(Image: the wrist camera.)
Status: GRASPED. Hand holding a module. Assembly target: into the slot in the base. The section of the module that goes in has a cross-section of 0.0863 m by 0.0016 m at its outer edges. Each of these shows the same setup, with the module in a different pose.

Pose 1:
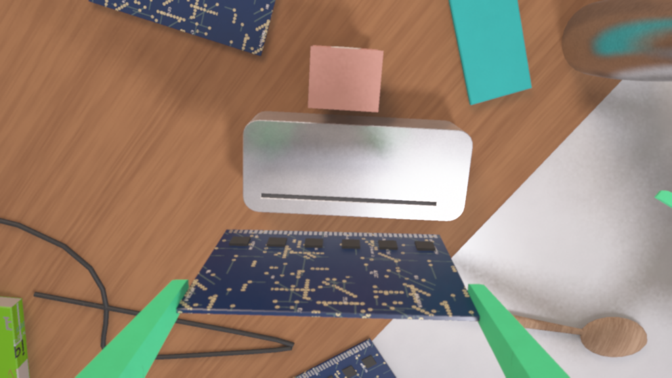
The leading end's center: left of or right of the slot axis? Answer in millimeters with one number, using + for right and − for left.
-8.4

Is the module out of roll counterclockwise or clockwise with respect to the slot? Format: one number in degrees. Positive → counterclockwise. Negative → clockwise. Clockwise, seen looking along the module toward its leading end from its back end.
2

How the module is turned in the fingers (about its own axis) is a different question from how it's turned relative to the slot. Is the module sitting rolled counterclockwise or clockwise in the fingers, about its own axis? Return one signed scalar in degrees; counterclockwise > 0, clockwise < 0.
0

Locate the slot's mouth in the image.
(349, 199)

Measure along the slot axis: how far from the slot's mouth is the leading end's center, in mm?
45.2 mm

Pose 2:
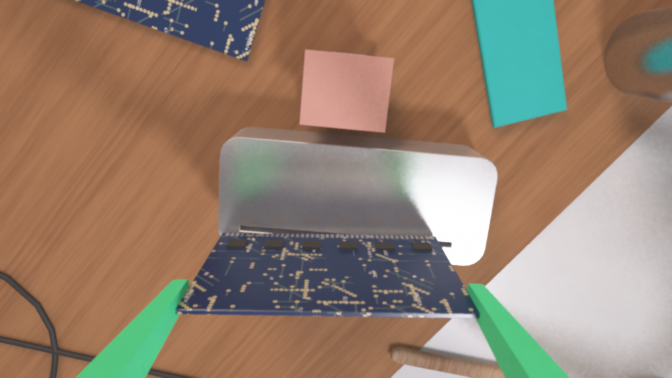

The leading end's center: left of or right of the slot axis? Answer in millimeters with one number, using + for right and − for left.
-6.9

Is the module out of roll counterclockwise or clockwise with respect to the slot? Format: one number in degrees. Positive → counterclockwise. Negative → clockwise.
4

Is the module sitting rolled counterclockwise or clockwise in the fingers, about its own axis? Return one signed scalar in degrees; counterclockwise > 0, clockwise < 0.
0

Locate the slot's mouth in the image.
(346, 236)

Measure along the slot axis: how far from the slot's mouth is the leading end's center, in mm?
1.2 mm

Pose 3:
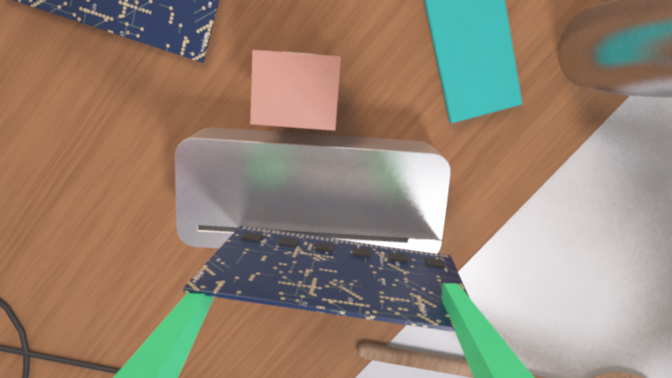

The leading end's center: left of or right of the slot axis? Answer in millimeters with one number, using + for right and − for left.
16.8

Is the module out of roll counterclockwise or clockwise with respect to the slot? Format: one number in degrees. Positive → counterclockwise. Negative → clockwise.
-3

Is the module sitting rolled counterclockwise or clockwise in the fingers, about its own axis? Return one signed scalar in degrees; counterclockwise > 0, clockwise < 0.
-6

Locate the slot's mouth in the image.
(303, 234)

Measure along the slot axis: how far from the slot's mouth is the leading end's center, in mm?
3.8 mm
